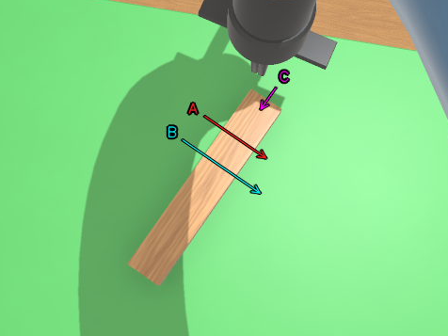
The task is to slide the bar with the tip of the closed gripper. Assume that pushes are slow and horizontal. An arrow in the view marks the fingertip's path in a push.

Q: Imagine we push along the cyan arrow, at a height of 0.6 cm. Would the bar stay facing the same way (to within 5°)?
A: No
